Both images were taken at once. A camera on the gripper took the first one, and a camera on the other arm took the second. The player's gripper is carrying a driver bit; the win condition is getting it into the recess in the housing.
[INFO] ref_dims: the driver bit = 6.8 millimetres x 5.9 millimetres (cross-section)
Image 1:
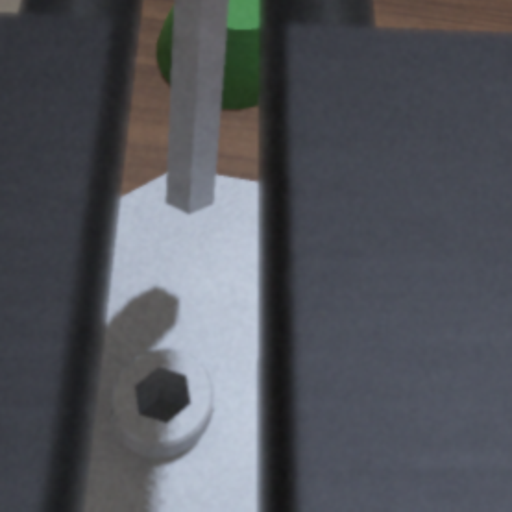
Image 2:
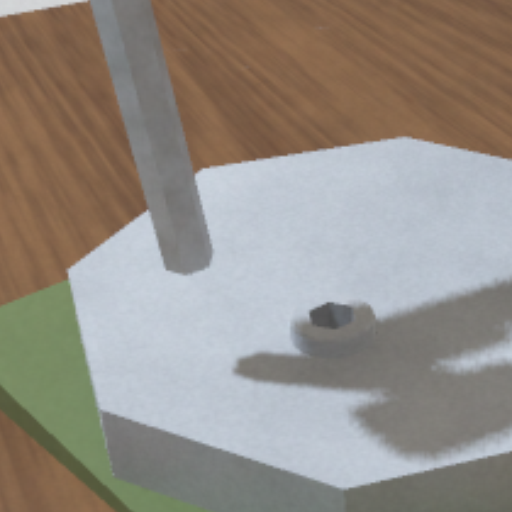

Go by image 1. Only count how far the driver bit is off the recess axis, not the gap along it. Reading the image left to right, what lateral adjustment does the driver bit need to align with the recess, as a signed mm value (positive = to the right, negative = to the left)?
-2.8 mm
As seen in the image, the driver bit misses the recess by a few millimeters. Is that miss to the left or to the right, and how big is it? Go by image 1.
To the right, 2.8 mm
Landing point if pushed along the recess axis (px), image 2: (201, 347)
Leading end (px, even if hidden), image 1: (190, 195)
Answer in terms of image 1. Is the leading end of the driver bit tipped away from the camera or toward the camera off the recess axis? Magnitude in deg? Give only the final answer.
6° toward
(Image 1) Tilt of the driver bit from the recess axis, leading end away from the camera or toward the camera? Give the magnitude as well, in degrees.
6° toward
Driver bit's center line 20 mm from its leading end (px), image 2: (154, 127)
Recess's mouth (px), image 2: (332, 315)
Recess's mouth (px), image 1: (162, 394)
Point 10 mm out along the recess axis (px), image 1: (163, 353)
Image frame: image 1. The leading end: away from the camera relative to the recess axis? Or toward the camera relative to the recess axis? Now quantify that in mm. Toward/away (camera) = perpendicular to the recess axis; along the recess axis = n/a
18.9 mm away
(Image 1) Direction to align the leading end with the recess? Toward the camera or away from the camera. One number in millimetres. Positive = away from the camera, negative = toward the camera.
-18.9
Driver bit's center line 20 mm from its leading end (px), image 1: (197, 80)
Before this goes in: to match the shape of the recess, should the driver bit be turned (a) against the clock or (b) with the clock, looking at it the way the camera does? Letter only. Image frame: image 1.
a
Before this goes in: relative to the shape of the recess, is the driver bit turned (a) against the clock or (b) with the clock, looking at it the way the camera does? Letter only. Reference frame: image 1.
b
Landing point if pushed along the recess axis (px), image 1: (188, 254)
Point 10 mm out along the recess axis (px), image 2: (328, 255)
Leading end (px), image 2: (190, 263)
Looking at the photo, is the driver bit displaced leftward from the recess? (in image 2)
Yes
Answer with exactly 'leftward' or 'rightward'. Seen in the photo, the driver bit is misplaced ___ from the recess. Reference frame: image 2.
leftward
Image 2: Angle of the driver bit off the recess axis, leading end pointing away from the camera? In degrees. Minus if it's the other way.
1
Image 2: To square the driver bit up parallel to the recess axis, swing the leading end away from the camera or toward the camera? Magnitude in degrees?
1° toward
